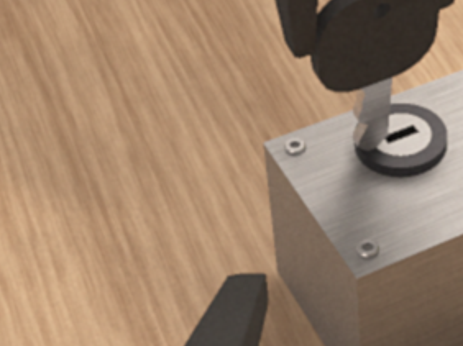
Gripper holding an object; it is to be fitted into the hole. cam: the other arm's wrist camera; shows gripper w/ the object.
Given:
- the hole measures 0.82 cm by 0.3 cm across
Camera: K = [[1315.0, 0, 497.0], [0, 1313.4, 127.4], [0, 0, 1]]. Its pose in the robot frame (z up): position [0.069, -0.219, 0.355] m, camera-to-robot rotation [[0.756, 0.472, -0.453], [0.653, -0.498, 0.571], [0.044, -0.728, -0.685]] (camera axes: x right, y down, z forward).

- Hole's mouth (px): (400, 134)
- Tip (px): (369, 145)
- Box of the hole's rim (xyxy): [382, 124, 419, 144]
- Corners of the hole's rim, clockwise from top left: (382, 136), (413, 124), (419, 132), (388, 144)
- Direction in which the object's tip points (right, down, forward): [-0.11, 0.63, 0.77]
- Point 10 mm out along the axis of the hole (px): (400, 102)

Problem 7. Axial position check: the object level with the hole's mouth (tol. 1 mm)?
Yes
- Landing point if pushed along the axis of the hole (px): (369, 146)
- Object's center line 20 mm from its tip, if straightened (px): (367, 78)

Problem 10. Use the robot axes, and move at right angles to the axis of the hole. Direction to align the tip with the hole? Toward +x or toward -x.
+x

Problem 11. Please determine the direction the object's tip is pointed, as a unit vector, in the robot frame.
[-0.14, 0.05, -0.99]

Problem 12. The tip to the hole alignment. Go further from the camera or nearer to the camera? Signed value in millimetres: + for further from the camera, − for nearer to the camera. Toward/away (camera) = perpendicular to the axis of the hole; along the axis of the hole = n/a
3.7

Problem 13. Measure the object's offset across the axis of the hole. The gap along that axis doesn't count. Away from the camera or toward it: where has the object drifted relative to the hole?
Toward it

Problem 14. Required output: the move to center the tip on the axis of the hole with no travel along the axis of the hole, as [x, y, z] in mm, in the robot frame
[2.5, 7.7, 0.0]

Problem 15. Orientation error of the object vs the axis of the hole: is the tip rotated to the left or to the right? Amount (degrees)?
3.4° left

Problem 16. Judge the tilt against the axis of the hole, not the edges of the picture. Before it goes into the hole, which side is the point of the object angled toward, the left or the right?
It's angled toward the left.

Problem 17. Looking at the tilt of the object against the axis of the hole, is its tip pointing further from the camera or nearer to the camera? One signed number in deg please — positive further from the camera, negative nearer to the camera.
7.6

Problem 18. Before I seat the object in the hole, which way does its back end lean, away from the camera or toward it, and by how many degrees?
Toward the camera, by 7.6 degrees.
